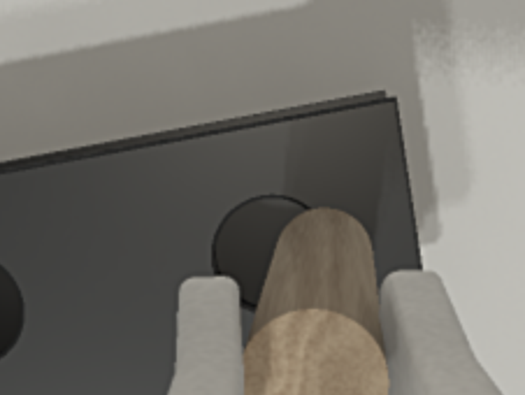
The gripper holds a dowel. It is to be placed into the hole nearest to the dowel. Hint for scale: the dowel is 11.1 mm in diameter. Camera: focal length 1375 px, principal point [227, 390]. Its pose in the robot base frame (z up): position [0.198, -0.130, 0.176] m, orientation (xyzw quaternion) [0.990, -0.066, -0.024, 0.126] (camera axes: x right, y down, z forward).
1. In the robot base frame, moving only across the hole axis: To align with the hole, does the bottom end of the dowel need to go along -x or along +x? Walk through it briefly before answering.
Move right ≈ -6.0 mm, along [0.99, -0.14, 0.00]
Move toward the bottom of the picture ≈ 0.0 mm, along [-0.14, -0.99, 0.00]
x: -6.0 × 0.99 + 0.0 × -0.14 = -5.9 mm
Answer: -x

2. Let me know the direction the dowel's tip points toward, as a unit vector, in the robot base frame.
[0.05, -0.01, -1.00]

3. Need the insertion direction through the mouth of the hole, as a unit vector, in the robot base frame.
[0.00, 0.00, -1.00]

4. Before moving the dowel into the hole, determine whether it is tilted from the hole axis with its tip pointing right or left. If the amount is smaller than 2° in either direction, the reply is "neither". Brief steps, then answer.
Tip at [324, 256]
50 mm back along its center line: [315, 354]
If it were straight, that would be at [346, 355]
The difference has a component of 31.5 px left
At about 12.56 px/mm, that's 31.5 / 12.56 = 2.5 mm
Its tail end leans asin(2.5 / 50) = 3° that way, so its tip points right
Answer: right

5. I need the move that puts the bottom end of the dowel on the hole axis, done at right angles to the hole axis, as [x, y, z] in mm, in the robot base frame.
[-5.9, 0.8, 0.0]

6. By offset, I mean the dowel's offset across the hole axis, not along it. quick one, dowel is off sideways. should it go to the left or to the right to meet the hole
to the left

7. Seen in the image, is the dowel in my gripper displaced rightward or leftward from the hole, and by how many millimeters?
Rightward, 6.0 mm
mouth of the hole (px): [271, 255]
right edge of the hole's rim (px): [328, 256]
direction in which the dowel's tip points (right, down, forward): [0.08, -0.25, 0.96]

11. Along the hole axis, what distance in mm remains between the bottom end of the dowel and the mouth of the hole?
Hard to tell when looking along the axis: about 0 to 5 mm. A look from the side would settle it.
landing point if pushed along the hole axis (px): [323, 255]
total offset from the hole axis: 6.0 mm
